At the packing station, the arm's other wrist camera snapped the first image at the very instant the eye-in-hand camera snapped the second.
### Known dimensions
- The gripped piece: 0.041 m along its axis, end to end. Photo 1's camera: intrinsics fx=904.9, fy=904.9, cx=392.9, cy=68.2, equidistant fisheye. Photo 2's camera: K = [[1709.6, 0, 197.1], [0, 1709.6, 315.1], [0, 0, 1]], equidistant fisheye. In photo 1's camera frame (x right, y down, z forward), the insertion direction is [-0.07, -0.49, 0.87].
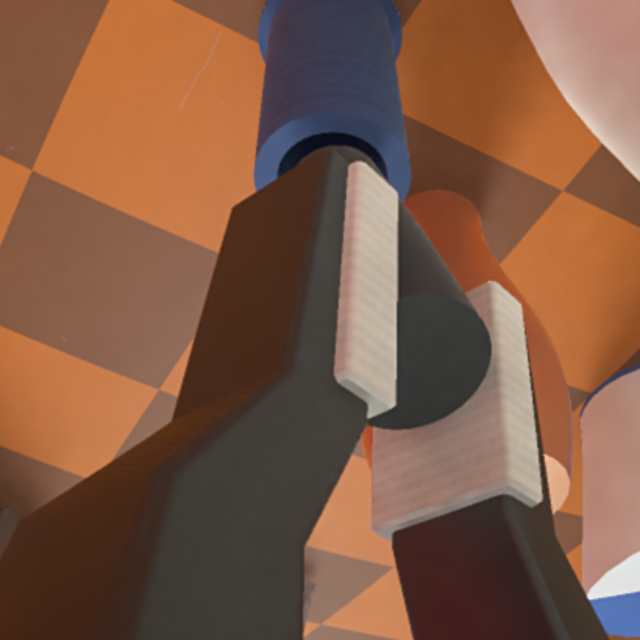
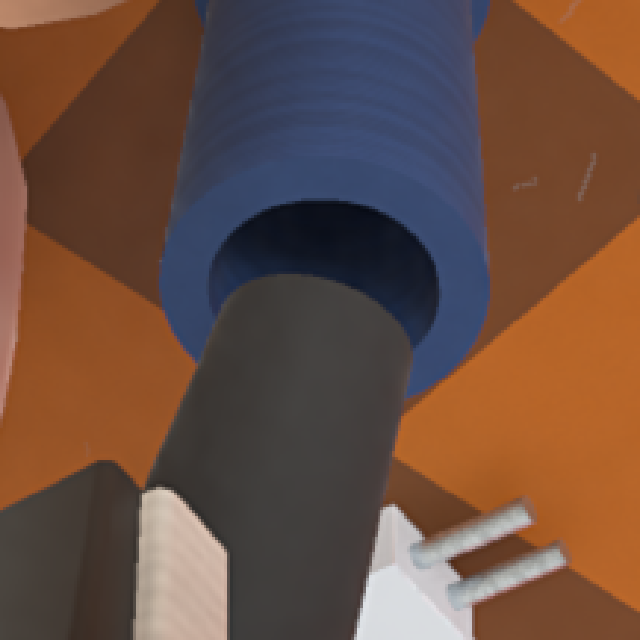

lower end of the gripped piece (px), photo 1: (334, 189)
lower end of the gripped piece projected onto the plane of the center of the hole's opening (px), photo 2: (318, 303)
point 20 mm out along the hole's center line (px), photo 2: (309, 510)
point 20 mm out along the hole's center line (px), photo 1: (334, 275)

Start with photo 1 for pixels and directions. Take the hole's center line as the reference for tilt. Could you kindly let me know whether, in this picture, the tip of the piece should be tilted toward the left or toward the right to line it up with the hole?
The tip should be tilted toward the right.

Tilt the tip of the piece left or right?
Right

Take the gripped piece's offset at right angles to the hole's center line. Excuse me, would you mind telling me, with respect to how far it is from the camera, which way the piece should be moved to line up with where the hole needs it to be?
Farther from the camera

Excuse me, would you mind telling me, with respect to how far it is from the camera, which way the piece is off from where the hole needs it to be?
Too near the camera
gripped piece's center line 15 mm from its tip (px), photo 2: (255, 531)
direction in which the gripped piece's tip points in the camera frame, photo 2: [0.28, -0.75, 0.60]
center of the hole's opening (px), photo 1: (332, 178)
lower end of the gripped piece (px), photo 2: (315, 341)
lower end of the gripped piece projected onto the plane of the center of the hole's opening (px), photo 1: (334, 172)
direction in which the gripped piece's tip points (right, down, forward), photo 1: [-0.24, -0.28, 0.93]

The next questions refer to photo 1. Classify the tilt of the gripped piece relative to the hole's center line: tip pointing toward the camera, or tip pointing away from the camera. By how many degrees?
12.5° away
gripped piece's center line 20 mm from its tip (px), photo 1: (365, 260)
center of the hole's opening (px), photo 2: (323, 293)

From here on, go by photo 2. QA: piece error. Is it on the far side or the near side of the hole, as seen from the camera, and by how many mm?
Far side, 0.9 mm

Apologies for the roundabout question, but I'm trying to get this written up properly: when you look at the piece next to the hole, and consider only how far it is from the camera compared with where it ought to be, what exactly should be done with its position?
Move it closer to the camera
